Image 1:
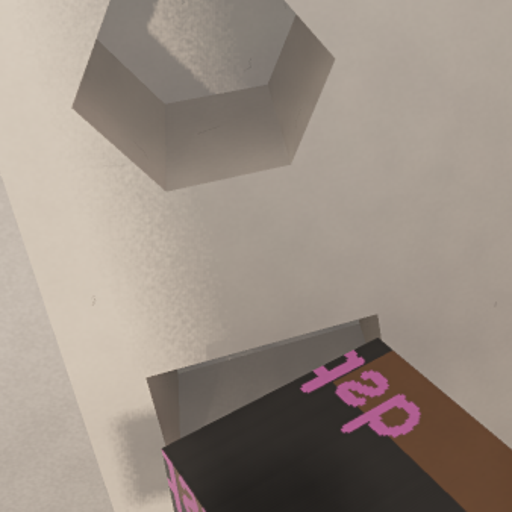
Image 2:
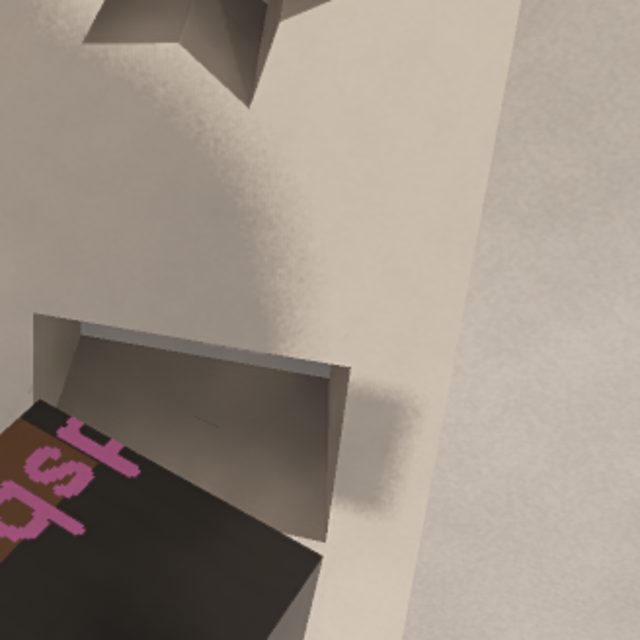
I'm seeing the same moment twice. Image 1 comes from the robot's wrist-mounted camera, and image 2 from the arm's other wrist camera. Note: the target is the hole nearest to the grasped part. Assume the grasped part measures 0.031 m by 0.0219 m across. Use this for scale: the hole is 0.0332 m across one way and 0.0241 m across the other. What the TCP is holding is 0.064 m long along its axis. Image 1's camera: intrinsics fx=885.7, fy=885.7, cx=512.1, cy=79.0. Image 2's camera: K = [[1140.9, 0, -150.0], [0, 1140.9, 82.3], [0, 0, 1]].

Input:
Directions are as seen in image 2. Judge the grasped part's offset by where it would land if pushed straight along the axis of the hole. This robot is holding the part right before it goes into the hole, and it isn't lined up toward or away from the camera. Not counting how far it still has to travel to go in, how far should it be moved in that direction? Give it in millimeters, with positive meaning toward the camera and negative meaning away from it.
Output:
+4.5 mm
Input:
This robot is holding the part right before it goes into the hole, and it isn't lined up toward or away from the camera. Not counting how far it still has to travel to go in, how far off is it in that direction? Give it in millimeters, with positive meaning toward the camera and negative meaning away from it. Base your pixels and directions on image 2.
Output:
-4.5 mm
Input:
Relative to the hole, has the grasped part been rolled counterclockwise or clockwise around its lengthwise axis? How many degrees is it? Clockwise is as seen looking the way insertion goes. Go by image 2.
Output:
4° clockwise
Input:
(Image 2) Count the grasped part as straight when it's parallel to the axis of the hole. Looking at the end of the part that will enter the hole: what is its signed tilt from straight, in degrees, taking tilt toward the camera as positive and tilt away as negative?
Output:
2°
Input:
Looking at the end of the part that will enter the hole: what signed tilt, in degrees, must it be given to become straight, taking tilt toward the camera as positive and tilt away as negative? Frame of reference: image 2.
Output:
-2°
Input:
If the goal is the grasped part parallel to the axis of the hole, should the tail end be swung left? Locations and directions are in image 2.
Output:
no
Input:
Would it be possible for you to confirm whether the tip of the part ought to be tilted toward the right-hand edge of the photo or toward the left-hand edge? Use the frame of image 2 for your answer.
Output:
It ought to be tilted toward the left-hand edge.
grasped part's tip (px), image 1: (286, 451)
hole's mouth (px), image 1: (279, 407)
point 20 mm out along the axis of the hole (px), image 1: (297, 511)
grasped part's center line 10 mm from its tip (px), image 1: (324, 495)
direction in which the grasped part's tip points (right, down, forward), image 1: [-0.66, -0.26, 0.70]
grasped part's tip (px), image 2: (159, 547)
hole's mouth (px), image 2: (178, 427)
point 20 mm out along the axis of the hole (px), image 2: (152, 560)
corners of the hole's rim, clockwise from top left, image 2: (33, 312), (350, 367), (325, 543), (32, 477)
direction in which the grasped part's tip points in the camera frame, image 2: [0.68, -0.33, 0.65]
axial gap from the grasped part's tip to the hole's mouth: 13.8 mm
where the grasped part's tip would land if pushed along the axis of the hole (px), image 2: (176, 458)
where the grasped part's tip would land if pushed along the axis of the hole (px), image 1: (274, 384)
